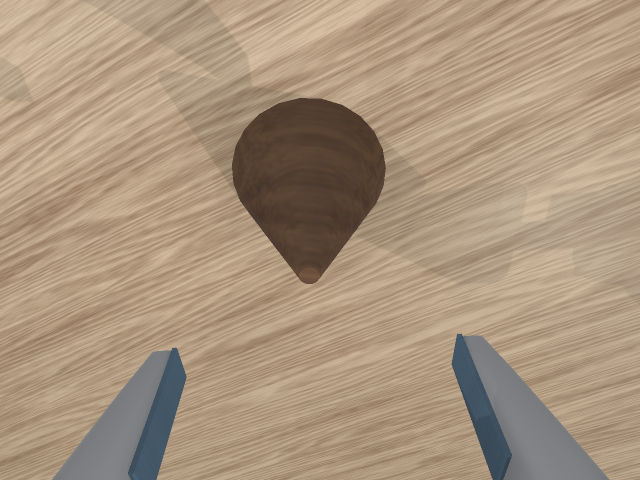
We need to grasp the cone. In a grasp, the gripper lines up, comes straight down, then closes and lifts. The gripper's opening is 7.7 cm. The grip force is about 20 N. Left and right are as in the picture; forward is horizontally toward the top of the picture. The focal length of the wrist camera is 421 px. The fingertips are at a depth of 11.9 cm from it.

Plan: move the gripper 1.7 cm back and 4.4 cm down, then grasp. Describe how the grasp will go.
The fingers miss it, and close on air.
